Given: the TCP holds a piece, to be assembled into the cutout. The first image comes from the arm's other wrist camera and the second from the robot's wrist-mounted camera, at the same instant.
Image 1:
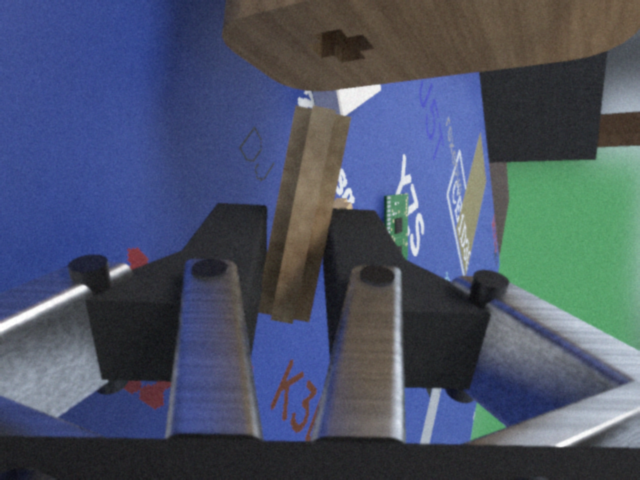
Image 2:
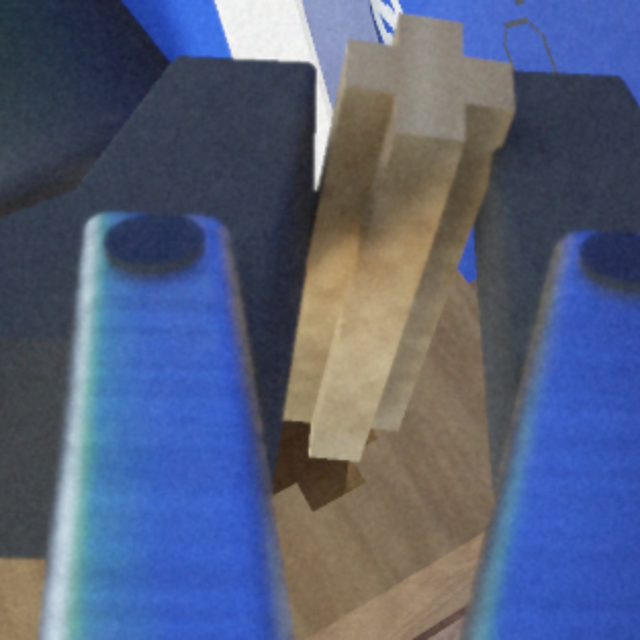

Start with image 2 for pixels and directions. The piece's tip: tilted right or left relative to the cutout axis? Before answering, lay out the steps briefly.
Tip at [337, 402]
30 mm back along its center line: [406, 158]
If it were straight, that would be at [356, 209]
The difference has a component of 48.5 px right
At about 16.2 px/mm, that's 48.5 / 16.2 = 3.0 mm
Its back end leans asin(3.0 / 30) = 6° that way, so its tip points left
Final answer: left

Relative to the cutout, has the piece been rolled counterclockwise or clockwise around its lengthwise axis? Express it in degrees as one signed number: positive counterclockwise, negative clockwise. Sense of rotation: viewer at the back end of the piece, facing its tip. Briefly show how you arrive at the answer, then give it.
Across its tip, its midline runs from [275, 396] to [398, 409]
Matched to the cutout, that would run from [282, 427] to [389, 379]
So it's rolled about 33° clockwise
Final answer: -33

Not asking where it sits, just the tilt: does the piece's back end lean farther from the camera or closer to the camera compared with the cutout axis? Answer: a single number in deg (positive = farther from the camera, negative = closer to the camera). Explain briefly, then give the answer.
If it were straight, the piece would be seen about 23° from end-on
It's seen about 31° from end-on
Its back end leans 31 - 23 = 8° farther from the camera, so its tip points closer to the camera
Final answer: 8

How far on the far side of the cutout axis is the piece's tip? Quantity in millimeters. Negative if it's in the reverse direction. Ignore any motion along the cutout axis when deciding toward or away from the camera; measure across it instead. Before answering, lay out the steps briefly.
Image 2: tip at [337, 402], cutout at [308, 443]
Image 1: tip at [323, 113], cutout at [340, 46]
Let g be the gap along the axis, d the offset away from image 2's camera, and s the offset to the right in image 2
s ≈ 2.2 mm
In image 2 it looks 3.2 mm out along the axis: 0.35 g + 0.94 d - 0.02 s = 3.2
In image 1 it looks 11.1 mm out along the axis: 0.89 g + 0.45 d - 0.03 s = 11.1
Solving: g = 13.3 mm, d = -1.5 mm
Final answer: -1.5
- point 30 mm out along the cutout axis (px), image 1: [325, 207]
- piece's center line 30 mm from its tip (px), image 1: [290, 275]
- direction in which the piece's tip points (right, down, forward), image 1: [0.20, -0.98, -0.08]
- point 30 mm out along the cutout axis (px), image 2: [316, 287]
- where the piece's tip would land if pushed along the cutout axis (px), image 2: [331, 461]
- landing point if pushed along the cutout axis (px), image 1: [329, 41]

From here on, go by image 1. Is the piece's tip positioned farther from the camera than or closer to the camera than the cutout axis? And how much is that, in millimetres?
closer, 1.6 mm

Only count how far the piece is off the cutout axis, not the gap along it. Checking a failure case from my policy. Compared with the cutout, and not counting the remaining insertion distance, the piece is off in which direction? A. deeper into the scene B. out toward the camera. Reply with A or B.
B

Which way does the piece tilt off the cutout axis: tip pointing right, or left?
right

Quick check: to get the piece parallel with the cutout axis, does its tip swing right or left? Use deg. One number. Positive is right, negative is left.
-6
